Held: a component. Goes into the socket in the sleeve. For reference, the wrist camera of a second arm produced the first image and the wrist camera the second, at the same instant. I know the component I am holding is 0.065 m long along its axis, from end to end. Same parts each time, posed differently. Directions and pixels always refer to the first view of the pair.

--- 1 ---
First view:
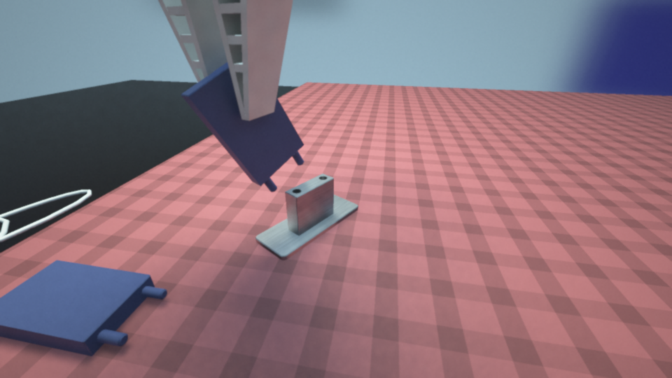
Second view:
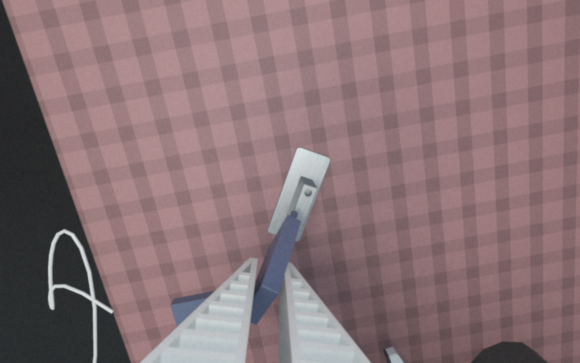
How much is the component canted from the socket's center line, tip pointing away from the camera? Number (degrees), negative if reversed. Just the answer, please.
12
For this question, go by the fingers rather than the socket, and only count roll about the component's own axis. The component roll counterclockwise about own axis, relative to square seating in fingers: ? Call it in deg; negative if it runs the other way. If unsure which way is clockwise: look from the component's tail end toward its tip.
-14
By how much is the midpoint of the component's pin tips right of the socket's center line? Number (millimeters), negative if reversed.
-13
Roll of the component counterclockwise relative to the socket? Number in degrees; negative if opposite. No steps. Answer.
-5
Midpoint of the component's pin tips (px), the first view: (288, 176)
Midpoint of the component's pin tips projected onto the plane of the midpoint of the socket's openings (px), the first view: (288, 187)
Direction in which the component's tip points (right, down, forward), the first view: [0.37, 0.66, 0.65]

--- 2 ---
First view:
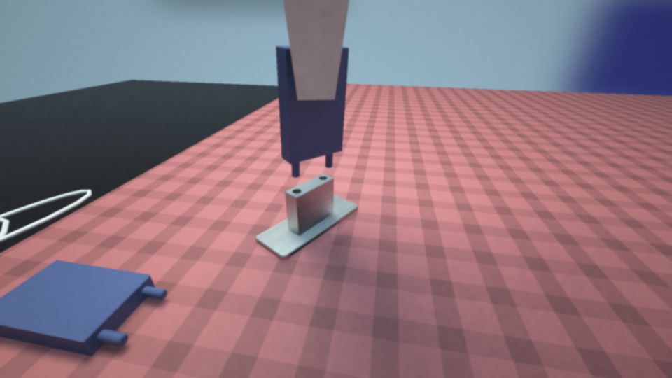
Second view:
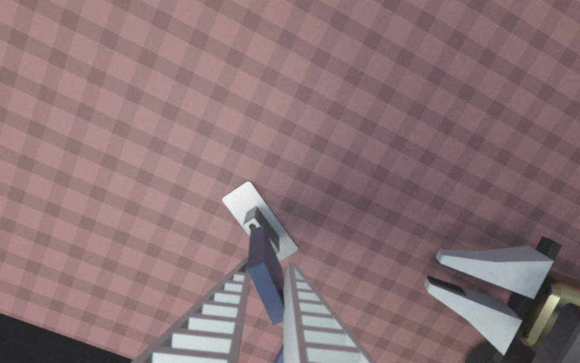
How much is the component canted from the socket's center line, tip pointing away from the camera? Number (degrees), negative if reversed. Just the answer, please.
2
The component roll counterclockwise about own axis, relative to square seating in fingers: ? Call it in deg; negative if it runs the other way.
29
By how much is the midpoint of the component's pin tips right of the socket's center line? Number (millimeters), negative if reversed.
2
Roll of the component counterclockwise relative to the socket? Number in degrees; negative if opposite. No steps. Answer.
-13
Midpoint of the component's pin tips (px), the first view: (312, 171)
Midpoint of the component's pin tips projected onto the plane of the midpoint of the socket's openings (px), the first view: (313, 187)
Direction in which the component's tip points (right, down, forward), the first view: [-0.05, 0.86, 0.52]

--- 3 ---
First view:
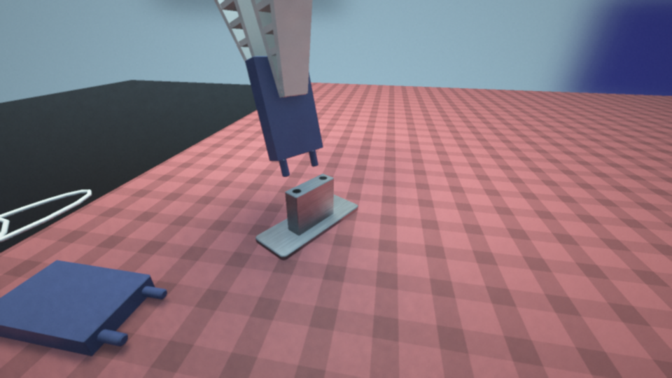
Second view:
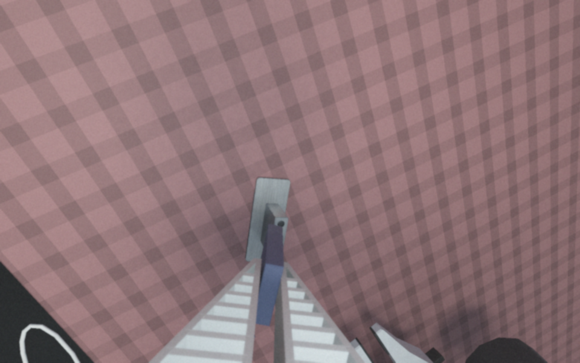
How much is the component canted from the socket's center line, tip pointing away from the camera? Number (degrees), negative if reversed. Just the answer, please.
-14
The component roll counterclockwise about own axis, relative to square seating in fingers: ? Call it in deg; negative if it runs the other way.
-4
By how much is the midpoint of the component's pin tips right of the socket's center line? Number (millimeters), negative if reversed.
-5
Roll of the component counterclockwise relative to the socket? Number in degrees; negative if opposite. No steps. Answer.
-4
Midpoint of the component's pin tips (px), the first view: (301, 171)
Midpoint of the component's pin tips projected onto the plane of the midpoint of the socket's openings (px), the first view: (301, 180)
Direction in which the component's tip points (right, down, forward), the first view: [0.18, 0.94, 0.28]

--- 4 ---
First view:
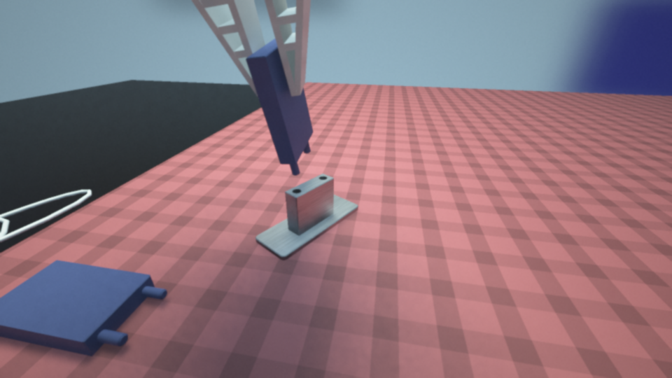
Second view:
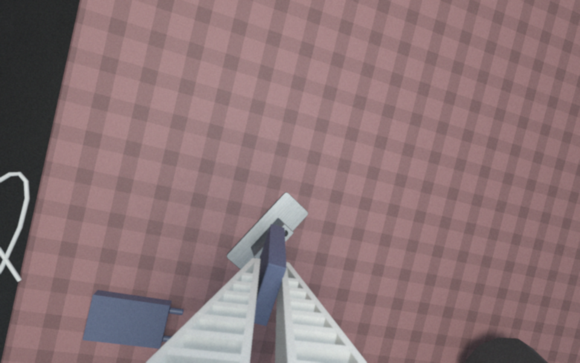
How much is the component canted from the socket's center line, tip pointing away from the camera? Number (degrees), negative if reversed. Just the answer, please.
9
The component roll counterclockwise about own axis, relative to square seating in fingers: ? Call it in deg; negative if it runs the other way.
-9
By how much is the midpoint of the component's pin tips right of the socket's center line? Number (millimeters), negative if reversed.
-4
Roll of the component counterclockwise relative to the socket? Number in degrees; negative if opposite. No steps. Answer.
28
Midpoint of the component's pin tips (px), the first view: (302, 162)
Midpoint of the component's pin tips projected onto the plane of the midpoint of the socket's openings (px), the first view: (303, 180)
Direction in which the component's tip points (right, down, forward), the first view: [0.15, 0.76, 0.63]

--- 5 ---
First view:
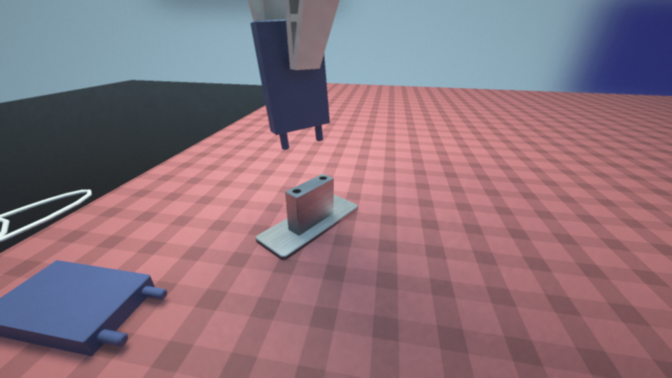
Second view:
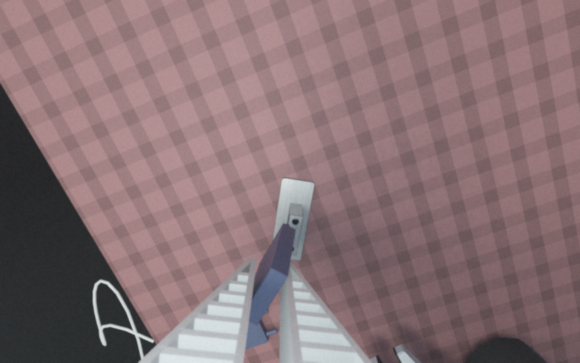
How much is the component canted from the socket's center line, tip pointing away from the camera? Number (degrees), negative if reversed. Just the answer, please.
-1
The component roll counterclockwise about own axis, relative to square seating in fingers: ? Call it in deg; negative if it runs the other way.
-19
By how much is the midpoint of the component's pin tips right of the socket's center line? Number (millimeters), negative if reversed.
-3
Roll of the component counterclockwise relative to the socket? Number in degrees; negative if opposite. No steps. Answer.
-20
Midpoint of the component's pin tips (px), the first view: (303, 144)
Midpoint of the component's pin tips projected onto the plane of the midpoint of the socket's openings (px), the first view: (304, 176)
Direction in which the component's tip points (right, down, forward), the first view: [0.07, 0.88, 0.47]

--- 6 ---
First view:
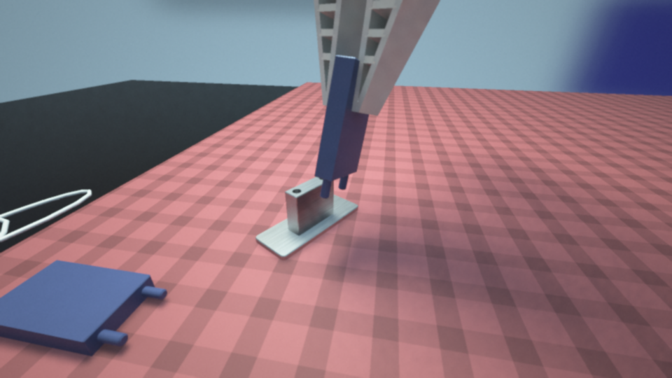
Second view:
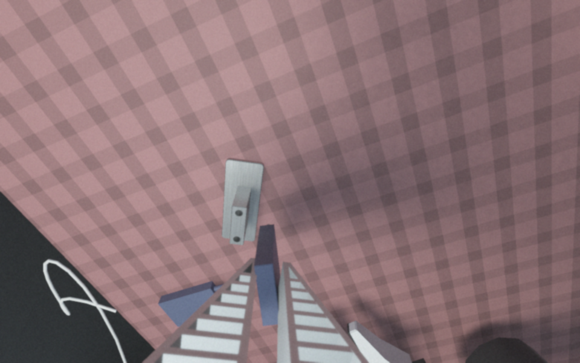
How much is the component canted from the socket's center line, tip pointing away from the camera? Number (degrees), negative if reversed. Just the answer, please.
-12
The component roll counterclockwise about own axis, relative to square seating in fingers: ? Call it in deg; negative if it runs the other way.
15
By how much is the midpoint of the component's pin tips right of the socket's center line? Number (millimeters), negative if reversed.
13
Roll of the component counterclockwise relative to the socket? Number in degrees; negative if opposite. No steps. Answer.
14
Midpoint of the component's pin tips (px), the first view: (333, 192)
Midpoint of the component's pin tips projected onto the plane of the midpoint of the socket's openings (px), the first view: (333, 201)
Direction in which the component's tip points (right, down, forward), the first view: [-0.19, 0.94, 0.28]
